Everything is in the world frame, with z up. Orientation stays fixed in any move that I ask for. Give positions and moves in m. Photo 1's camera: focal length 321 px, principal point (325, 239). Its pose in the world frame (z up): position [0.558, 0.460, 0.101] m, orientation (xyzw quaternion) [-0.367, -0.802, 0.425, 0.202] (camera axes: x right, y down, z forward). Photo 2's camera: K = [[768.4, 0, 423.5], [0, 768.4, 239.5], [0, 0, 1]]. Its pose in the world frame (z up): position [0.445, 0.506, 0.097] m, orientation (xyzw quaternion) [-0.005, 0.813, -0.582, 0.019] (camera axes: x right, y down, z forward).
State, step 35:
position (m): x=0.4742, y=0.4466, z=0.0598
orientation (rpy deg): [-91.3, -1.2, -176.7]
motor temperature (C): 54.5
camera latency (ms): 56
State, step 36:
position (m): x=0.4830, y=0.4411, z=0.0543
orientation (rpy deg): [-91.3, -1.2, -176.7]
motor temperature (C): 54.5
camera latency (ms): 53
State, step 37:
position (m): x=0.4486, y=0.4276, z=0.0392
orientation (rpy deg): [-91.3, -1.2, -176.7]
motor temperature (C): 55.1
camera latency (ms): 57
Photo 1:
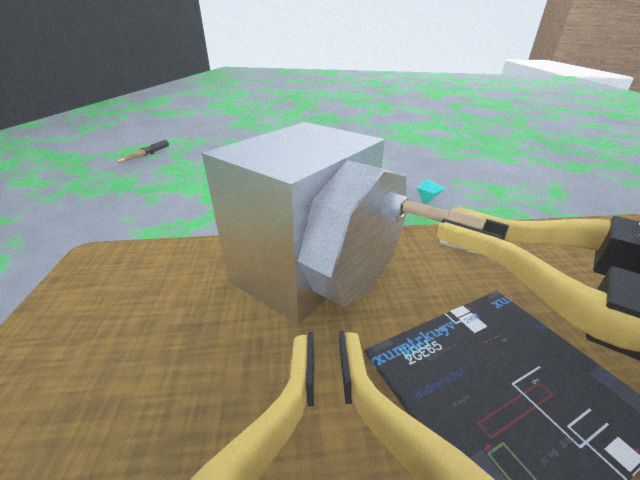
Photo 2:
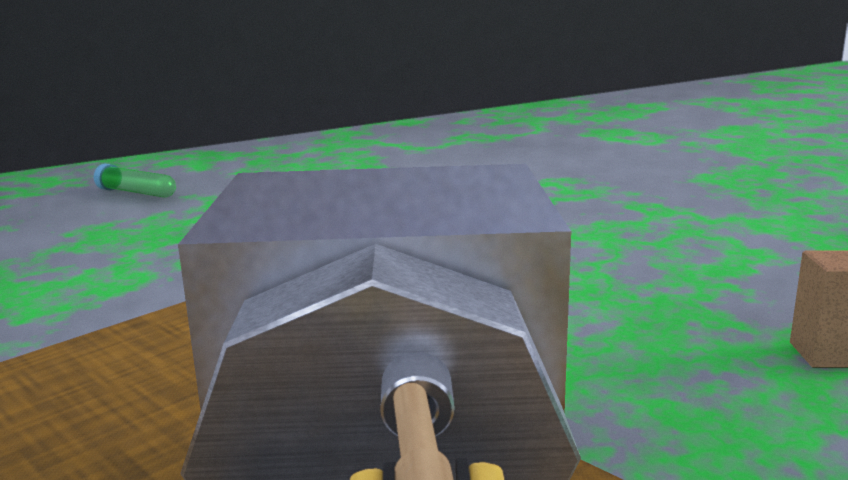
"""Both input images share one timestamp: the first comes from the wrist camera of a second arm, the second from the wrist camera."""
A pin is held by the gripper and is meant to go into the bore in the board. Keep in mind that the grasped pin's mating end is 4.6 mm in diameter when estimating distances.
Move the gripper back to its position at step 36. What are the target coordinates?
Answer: x=0.4830, y=0.4411, z=0.0543
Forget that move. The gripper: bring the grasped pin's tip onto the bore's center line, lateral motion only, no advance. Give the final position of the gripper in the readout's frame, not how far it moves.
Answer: x=0.4476, y=0.4275, z=0.0367
